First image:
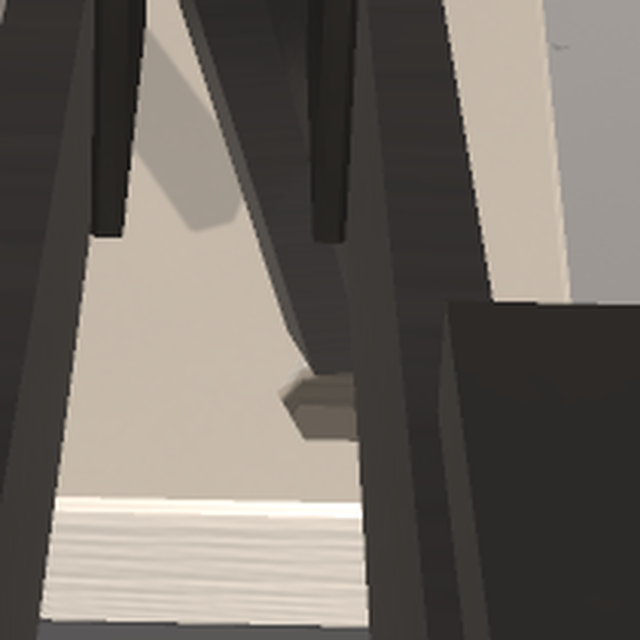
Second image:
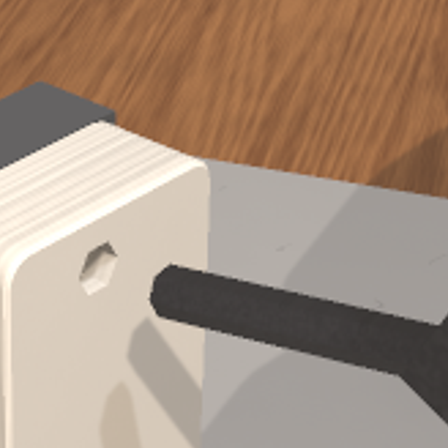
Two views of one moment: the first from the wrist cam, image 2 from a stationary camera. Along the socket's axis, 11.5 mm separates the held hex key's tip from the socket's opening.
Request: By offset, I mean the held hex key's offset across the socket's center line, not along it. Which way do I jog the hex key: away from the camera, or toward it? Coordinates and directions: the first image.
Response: away
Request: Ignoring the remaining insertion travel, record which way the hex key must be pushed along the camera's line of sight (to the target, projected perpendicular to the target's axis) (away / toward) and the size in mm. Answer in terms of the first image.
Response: Away, 1.2 mm
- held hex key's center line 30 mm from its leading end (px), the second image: [363, 337]
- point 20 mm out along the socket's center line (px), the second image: [209, 319]
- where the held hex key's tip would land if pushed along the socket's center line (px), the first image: [332, 409]
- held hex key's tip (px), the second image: [161, 289]
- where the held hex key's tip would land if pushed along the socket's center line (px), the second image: [98, 260]
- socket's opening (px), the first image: [332, 393]
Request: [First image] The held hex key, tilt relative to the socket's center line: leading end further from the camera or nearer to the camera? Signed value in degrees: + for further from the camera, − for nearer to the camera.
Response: 6
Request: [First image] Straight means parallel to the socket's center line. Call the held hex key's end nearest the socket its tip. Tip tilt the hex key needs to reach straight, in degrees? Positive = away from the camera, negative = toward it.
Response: -6°
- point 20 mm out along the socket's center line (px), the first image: [348, 249]
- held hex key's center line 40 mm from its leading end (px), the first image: [254, 30]
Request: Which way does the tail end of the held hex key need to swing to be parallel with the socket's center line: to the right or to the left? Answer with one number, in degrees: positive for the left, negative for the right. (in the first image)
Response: -10
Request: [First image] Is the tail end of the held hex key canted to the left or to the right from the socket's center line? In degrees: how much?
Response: left, 10°
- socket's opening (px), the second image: [98, 268]
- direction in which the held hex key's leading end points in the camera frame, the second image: [-0.80, -0.20, 0.56]
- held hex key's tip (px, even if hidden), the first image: [341, 330]
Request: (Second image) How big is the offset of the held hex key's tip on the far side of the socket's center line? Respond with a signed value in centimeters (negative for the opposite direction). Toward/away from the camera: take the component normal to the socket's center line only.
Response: -0.08
